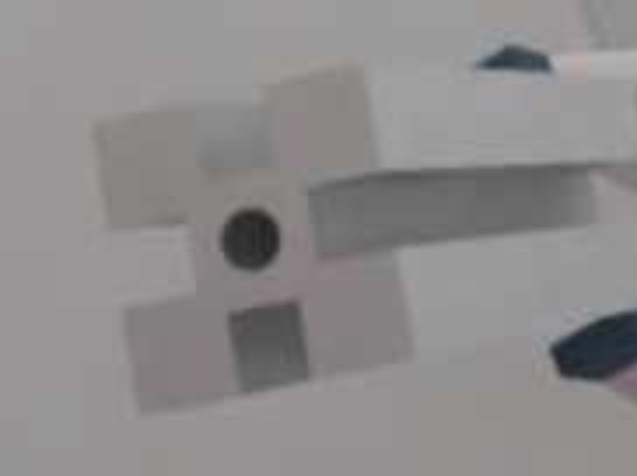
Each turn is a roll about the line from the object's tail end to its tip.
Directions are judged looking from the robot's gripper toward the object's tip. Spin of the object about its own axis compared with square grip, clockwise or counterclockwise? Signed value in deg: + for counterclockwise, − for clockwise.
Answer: 15
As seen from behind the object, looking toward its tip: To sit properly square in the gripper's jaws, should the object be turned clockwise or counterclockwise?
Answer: Clockwise
